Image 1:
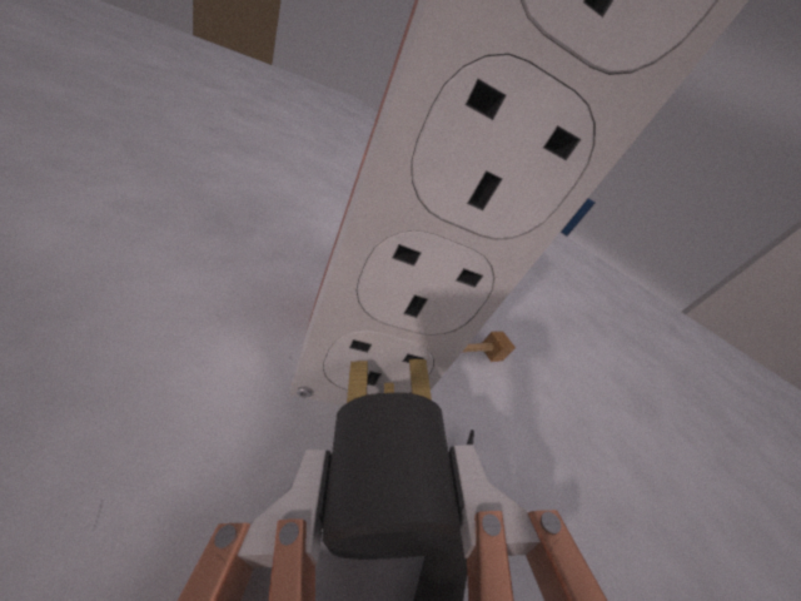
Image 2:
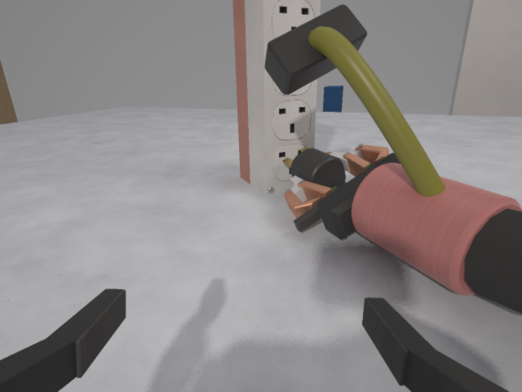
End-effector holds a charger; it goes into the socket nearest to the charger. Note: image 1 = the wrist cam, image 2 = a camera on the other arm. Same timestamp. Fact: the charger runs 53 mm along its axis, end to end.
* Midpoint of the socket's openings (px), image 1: (378,367)
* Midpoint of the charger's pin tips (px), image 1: (388,376)
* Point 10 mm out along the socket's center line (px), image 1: (378,389)
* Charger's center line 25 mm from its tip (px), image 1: (390,440)
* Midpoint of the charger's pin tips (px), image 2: (296,162)
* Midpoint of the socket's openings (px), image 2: (291,162)
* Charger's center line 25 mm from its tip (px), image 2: (311,170)
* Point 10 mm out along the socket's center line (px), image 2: (296,164)
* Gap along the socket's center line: 0.0031 m
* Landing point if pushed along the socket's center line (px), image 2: (295,162)
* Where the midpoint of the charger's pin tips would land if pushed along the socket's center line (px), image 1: (388,370)
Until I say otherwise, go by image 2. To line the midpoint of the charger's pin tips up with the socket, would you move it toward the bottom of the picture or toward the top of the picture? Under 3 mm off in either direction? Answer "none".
none
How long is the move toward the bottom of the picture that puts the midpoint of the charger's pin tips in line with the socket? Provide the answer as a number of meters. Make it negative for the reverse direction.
0.0019
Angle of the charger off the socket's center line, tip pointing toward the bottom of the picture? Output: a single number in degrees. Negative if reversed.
-2
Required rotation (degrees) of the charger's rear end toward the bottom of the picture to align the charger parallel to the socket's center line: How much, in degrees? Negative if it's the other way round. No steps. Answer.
-2
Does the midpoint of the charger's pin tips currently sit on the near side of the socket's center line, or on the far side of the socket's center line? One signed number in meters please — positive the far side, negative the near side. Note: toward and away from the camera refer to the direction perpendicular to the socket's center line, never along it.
0.0039
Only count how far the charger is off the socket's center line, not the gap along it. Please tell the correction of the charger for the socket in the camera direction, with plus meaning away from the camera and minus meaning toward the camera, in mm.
-3.9 mm
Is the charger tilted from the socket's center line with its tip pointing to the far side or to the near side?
Near side
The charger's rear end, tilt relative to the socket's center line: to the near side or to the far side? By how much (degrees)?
3 degrees to the far side
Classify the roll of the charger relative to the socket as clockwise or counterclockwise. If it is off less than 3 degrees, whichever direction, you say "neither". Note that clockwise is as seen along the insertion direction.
Counterclockwise
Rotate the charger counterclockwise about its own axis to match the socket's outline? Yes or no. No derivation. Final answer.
No
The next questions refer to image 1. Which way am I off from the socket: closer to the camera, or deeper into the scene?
Deeper into the scene.
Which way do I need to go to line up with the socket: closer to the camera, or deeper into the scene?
Closer to the camera.
